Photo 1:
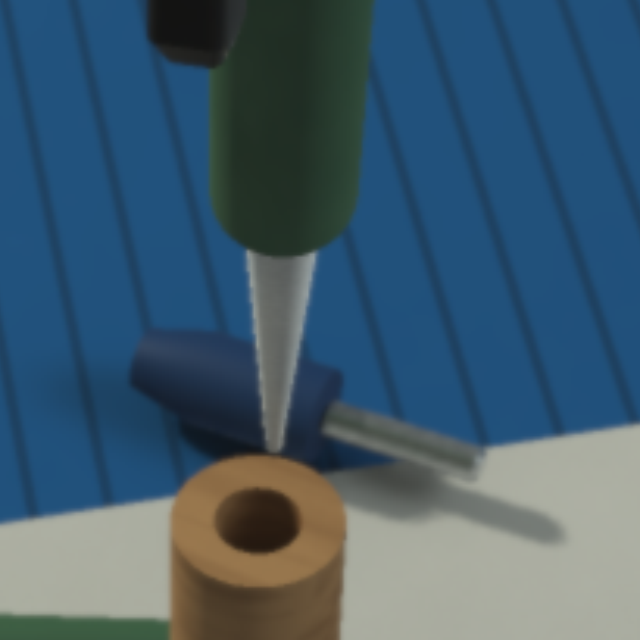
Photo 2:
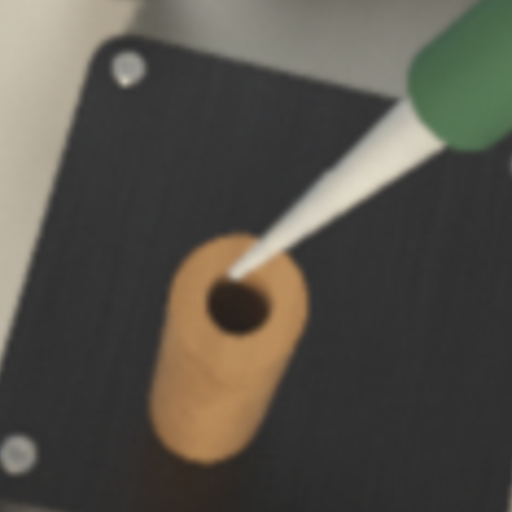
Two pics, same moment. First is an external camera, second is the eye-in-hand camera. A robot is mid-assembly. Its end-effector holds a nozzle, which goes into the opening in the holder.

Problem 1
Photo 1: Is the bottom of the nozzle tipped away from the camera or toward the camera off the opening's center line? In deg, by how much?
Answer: Away, 20 degrees
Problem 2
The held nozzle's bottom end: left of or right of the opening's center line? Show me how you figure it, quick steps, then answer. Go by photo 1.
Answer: Bottom at [273, 446], opening at [258, 520]
Gap along the axis ≈ 7.9 mm
Pushed straight in, it lands at [271, 512]
Its miss has a component of 13.4 px right
Scale that way ≈ 12.37 px/mm
Offset = 13.4 / 12.37 = 1.1 mm
=> Right
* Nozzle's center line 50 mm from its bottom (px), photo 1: [285, 162]
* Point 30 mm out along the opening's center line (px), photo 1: [265, 256]
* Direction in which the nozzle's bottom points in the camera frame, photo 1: [0.10, 0.34, 0.93]
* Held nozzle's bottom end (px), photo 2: [234, 273]
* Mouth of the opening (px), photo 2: [239, 302]
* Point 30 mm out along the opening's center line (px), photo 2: [267, 215]
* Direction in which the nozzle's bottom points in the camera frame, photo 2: [-0.51, 0.48, 0.72]
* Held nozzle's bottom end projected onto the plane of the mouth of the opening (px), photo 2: [228, 294]
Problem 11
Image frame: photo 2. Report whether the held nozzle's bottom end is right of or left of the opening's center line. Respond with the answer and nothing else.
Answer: Left
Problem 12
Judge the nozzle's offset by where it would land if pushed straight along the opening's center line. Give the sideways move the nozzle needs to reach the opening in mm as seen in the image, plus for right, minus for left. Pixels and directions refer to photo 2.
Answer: +1.4 mm
